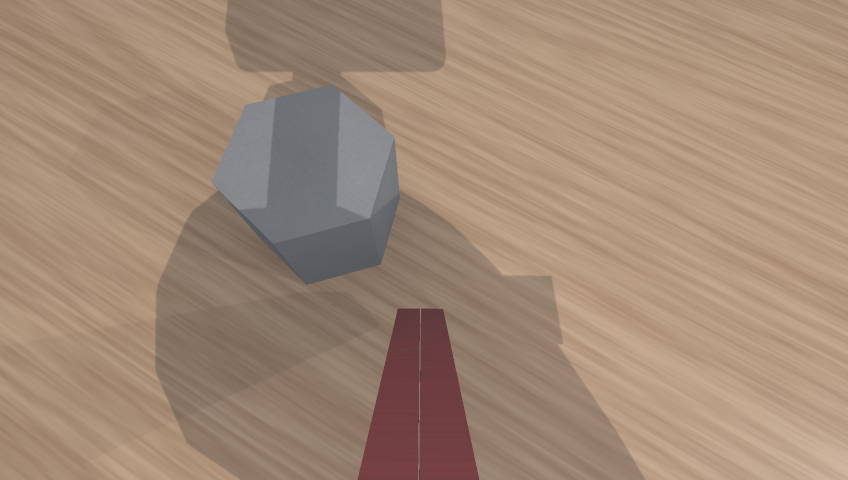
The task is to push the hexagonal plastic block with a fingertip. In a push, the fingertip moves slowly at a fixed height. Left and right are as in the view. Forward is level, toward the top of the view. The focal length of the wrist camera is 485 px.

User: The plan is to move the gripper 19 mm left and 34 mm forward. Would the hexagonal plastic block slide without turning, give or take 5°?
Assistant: No

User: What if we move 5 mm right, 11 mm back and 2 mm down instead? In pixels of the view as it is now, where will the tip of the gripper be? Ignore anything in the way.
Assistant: (439, 366)

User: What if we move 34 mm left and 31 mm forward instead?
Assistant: (295, 208)

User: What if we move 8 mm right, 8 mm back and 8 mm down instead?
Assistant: (452, 357)
